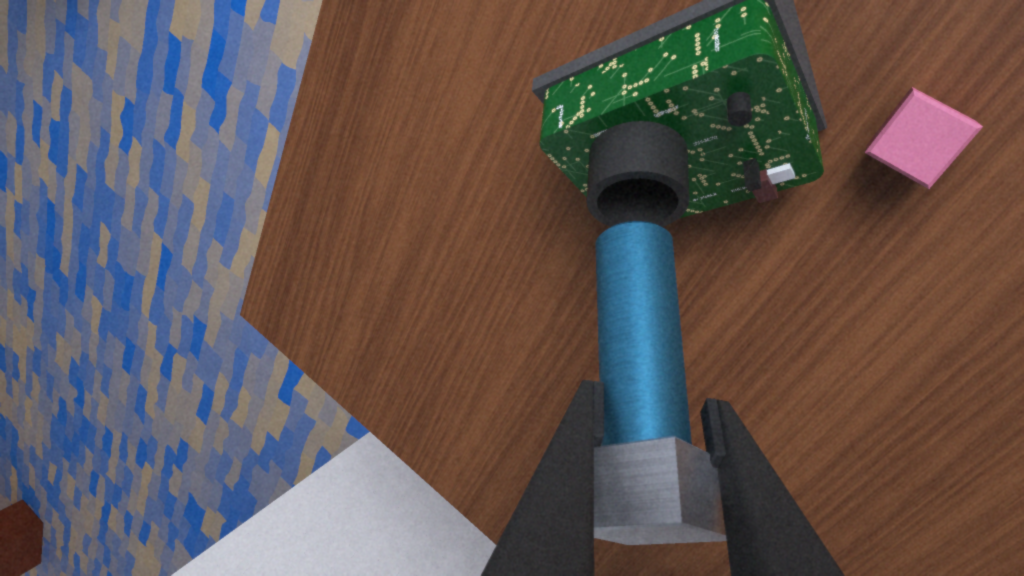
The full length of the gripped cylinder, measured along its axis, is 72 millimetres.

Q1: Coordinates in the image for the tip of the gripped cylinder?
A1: x=633, y=239
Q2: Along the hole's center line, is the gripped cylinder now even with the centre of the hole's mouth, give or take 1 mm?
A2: No
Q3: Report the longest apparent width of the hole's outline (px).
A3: 81
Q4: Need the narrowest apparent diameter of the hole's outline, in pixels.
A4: 47
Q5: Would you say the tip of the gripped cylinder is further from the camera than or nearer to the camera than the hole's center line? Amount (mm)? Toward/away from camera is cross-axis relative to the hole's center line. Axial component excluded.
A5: 3.8 mm further
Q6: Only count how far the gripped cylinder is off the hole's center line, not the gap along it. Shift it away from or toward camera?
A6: Toward
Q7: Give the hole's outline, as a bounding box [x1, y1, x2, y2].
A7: [597, 178, 678, 225]
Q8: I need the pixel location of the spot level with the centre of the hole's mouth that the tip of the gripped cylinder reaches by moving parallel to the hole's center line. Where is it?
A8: x=633, y=211
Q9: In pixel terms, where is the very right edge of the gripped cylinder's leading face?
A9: x=667, y=237
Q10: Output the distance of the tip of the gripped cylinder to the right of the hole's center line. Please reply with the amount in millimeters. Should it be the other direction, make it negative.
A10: -0.8
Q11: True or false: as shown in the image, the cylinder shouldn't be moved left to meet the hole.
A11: True
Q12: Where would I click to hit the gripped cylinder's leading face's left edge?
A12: x=600, y=241
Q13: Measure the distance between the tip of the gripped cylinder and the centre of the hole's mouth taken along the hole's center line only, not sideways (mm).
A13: 8.7
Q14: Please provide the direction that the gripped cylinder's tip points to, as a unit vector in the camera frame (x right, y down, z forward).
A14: [0.04, -0.89, 0.46]
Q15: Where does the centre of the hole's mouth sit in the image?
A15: x=637, y=203
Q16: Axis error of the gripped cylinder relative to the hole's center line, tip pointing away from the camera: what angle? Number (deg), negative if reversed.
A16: -1
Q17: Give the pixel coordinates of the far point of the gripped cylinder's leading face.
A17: x=633, y=256
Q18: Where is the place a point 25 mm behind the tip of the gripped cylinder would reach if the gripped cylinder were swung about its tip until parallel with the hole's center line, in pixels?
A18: x=632, y=327
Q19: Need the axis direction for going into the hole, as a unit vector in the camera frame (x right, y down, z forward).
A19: [0.10, -0.88, 0.47]
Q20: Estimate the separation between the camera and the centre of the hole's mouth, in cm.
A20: 17.0 cm
